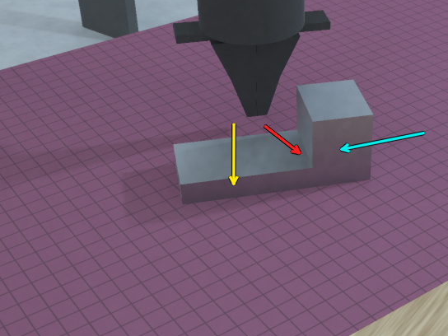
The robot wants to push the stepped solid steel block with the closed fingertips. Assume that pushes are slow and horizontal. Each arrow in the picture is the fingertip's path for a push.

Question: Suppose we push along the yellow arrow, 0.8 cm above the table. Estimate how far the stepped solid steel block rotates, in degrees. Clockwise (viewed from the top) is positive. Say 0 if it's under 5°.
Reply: -40
